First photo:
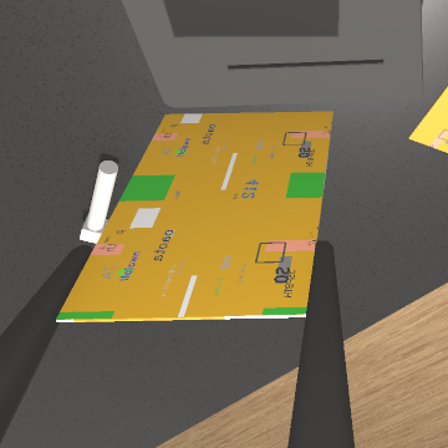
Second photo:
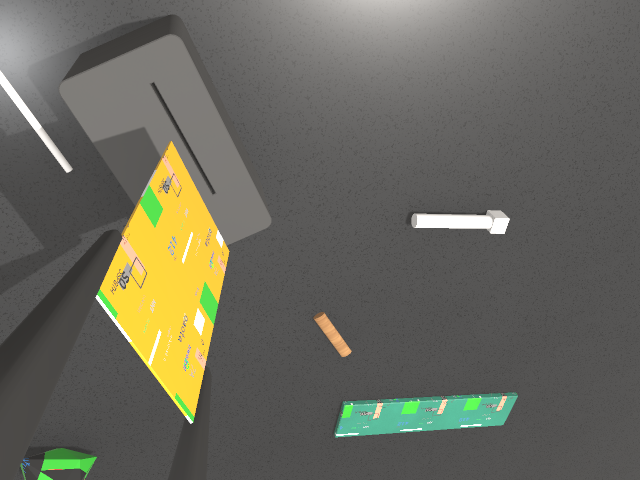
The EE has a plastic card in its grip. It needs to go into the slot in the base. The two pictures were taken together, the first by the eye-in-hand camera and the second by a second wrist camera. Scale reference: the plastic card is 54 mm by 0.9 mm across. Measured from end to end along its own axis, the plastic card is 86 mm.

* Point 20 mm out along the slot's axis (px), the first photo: (299, 103)
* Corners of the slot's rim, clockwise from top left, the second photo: (151, 85), (154, 84), (215, 192), (211, 193)
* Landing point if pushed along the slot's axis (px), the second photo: (199, 173)
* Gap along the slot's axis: 25.4 mm
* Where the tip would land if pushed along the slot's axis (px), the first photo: (260, 63)
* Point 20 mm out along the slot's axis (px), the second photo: (185, 161)
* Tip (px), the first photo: (249, 113)
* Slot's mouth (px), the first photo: (305, 64)
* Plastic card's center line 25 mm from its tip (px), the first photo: (235, 157)
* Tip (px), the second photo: (201, 200)

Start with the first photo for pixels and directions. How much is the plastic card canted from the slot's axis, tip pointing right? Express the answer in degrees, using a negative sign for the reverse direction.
3

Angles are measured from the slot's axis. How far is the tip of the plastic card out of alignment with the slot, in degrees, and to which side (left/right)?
3 degrees, right

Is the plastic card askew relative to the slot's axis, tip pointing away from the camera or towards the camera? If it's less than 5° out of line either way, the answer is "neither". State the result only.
Away

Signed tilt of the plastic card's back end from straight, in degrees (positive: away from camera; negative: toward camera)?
-12°

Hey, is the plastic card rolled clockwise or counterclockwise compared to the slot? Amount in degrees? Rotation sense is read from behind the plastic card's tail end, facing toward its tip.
2° clockwise
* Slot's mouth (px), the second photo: (185, 142)

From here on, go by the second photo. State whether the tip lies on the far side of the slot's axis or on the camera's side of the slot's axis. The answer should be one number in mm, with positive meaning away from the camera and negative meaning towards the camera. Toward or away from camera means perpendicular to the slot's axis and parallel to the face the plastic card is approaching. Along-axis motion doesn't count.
14.6

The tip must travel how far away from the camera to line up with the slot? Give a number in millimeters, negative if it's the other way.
-14.6
